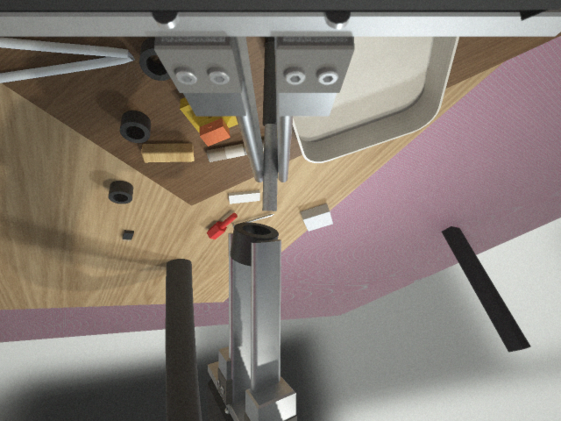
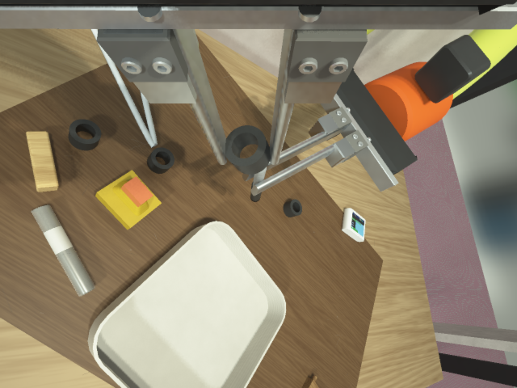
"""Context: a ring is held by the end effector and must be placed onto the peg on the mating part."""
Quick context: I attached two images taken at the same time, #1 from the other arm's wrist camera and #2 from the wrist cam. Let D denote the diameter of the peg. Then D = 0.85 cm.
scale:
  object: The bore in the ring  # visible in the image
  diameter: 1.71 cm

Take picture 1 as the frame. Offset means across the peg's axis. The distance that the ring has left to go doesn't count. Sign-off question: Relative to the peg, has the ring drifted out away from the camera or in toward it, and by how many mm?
Out away from the camera, 4 mm
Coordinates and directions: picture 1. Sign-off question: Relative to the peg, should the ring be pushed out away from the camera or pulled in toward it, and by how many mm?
In toward the camera, 4 mm
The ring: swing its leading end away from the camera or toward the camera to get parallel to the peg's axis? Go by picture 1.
away
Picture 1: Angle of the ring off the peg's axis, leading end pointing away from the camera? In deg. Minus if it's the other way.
-14
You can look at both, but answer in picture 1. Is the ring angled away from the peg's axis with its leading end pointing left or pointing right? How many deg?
right, 8°
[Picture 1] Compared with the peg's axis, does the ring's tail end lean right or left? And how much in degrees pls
left, 8°
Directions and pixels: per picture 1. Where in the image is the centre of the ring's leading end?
x=256, y=229
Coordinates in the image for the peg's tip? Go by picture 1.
x=269, y=210
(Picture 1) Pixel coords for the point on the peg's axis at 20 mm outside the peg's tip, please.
x=268, y=245
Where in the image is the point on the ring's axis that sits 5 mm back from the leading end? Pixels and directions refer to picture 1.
x=255, y=237
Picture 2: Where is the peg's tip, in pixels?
x=260, y=167
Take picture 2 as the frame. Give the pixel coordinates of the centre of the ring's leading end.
x=251, y=155
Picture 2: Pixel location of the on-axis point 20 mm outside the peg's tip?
x=262, y=157
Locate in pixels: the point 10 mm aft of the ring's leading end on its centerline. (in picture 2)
x=247, y=150
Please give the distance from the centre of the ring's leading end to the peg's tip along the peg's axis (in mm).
11 mm
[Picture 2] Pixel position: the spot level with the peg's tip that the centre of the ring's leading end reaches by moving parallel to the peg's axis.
x=251, y=161
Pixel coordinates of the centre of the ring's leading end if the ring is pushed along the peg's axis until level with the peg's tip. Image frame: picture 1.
x=257, y=210
